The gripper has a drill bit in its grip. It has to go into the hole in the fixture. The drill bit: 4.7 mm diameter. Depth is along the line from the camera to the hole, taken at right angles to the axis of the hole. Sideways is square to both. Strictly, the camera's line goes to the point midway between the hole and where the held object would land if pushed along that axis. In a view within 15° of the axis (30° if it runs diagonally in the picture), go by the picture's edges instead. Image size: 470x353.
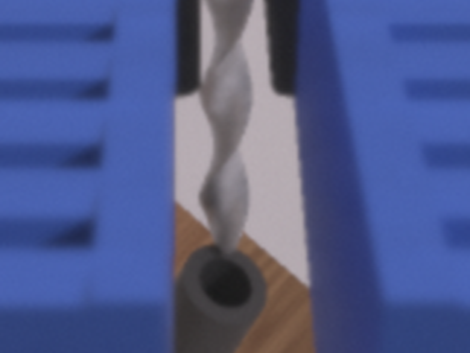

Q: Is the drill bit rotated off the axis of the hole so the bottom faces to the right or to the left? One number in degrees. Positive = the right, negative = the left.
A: 21.0
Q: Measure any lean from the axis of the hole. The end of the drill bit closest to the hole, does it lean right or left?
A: It leans right.
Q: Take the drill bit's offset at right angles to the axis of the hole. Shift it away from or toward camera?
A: Toward
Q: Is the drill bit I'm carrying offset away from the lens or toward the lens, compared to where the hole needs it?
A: It's offset away from the lens.
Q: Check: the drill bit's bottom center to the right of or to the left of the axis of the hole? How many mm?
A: 2.4 mm left
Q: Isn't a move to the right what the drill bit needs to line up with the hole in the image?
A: Yes
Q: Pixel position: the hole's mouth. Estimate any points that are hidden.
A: (225, 282)
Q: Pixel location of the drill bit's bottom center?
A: (222, 235)
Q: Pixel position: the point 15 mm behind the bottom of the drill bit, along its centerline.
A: (225, 109)
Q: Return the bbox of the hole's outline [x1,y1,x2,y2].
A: [199, 258, 252, 308]
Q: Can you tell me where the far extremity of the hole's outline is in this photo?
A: (236, 263)
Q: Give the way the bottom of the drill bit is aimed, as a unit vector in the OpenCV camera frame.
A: [0.00, 0.88, 0.48]
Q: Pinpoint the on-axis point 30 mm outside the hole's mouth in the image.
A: (355, 70)
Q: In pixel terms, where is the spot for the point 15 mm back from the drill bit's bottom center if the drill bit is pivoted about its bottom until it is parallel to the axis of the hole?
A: (281, 135)
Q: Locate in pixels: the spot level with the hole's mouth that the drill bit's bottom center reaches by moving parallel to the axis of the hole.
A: (220, 240)
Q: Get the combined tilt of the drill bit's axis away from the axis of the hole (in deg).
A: 21.0
